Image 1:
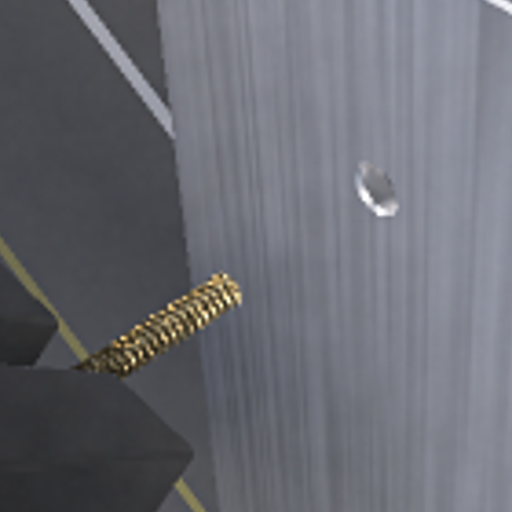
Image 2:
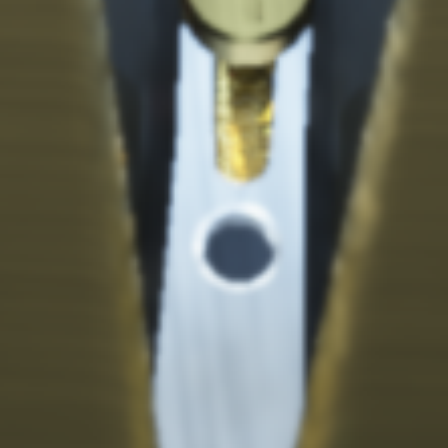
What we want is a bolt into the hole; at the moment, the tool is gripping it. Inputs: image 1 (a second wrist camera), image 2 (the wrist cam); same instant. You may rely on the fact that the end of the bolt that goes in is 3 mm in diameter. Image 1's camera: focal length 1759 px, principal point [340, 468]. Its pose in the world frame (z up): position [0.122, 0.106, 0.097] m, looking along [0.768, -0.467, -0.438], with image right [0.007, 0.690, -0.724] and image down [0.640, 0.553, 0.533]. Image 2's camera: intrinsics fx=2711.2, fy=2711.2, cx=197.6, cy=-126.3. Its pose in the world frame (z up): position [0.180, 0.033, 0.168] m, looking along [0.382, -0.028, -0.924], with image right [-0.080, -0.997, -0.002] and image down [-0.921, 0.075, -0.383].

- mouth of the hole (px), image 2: [238, 246]
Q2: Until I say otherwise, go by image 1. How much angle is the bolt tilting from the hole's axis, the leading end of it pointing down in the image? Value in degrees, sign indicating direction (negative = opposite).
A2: 0
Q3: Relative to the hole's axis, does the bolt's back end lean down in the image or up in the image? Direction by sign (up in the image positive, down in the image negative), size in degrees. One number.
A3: 0
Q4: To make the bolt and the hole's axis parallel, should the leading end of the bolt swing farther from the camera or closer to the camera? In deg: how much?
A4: 0 degrees
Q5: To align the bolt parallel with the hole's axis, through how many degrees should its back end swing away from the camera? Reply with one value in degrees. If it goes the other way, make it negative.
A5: 0
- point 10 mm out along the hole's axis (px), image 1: [286, 247]
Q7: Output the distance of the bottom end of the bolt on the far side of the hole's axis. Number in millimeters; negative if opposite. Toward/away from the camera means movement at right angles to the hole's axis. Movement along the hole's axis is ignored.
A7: 0.3
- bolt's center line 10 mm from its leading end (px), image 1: [131, 351]
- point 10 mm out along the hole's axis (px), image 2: [240, 197]
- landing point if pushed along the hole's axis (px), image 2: [238, 239]
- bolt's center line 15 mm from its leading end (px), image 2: [245, 65]
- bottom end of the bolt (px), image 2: [242, 157]
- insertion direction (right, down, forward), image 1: [0.72, -0.53, 0.44]
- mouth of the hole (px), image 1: [375, 189]
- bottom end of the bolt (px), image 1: [230, 287]
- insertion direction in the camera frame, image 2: [0.00, 0.38, 0.92]
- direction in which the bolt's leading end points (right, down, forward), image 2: [0.01, 0.38, 0.93]
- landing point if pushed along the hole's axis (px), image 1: [375, 193]
